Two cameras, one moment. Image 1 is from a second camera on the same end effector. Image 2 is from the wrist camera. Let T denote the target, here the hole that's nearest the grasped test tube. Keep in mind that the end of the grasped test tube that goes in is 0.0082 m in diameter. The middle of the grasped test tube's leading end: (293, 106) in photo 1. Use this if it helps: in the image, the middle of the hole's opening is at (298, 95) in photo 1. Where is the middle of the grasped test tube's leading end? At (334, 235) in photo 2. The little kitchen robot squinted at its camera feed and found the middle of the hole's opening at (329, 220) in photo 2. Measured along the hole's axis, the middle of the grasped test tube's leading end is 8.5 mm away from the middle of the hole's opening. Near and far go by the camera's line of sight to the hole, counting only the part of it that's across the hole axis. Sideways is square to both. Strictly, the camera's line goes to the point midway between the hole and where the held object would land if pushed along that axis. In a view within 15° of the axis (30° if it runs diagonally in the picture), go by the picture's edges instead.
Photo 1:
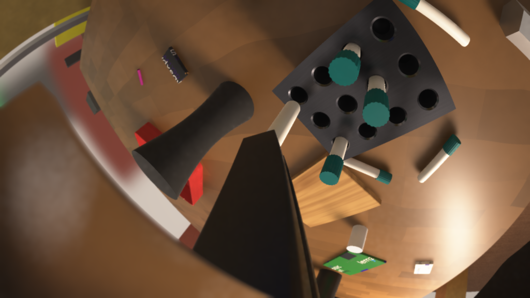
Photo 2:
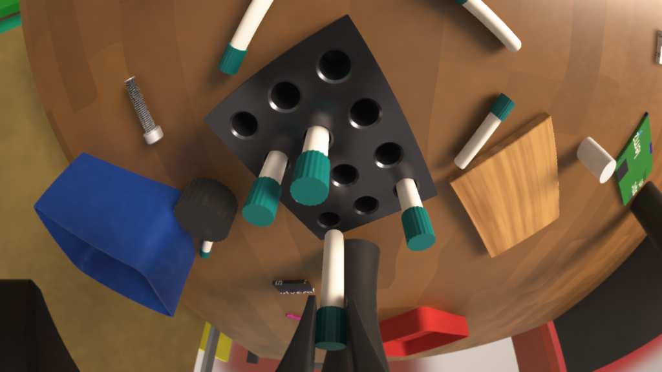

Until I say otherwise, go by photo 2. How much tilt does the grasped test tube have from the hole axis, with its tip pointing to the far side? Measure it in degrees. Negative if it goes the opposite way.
5

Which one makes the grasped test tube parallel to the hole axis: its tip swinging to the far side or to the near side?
Near side

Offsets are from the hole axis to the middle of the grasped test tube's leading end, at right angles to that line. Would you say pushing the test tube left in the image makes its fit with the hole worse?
No

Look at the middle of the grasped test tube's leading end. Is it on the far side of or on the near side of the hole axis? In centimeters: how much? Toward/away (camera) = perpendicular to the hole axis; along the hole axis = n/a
Far side, 0.01 cm
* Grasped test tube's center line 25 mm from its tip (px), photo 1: (276, 133)
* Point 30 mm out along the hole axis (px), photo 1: (274, 124)
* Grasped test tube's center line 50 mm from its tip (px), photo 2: (330, 345)
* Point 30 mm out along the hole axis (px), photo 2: (326, 277)
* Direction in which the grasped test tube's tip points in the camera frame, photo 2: [0.03, -0.58, 0.82]
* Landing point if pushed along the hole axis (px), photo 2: (334, 220)
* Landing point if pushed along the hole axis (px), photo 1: (298, 99)
